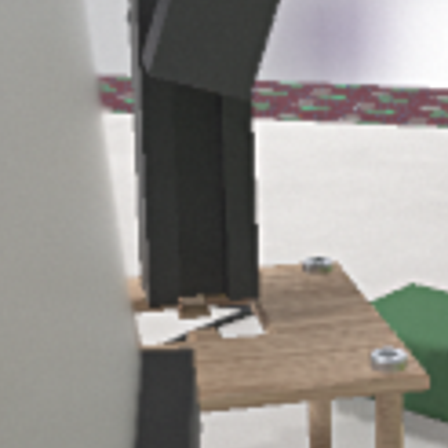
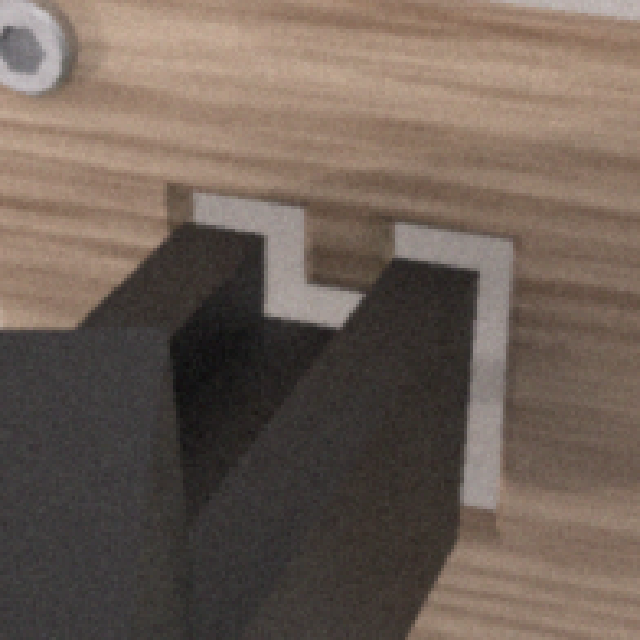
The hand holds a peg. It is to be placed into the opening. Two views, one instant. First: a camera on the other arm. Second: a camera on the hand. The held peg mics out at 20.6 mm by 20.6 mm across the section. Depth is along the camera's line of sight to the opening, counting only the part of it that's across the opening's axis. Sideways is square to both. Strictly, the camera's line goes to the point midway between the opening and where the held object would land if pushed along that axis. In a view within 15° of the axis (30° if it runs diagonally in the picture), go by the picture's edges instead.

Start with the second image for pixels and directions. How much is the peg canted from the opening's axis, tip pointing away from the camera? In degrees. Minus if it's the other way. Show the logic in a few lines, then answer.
If it were straight, the peg would be seen about 37° from end-on
It's seen about 32° from end-on
Its tail end leans 37 - 32 = 5° closer to the camera, so its tip points farther from the camera
Answer: 5
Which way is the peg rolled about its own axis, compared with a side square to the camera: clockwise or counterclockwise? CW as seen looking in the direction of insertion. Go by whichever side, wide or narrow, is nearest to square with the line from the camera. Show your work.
Across its tip, its midline runs from [186, 359] to [468, 410]
Square to the camera, that would run from [204, 294] to [444, 472]
So it's rolled about 30° counterclockwise
Answer: Counterclockwise
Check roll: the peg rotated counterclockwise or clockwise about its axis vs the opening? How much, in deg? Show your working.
Across its tip, its midline runs from [186, 359] to [468, 410]
Matched to the opening, that would run from [186, 359] to [468, 409]
So it's rolled about 0°
Answer: 0°
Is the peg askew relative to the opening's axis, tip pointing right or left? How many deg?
Right, 3°
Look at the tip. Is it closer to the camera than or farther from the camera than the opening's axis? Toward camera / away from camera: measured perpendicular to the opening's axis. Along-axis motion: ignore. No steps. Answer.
Closer
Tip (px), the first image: [198, 290]
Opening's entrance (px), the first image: [198, 315]
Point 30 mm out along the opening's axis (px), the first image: [195, 160]
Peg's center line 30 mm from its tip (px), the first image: [192, 133]
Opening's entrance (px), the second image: [341, 370]
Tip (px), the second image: [325, 384]
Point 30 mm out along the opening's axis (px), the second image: [189, 624]
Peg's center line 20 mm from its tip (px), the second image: [222, 525]
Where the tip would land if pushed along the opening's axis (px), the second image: [344, 352]
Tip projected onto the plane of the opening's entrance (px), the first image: [199, 313]
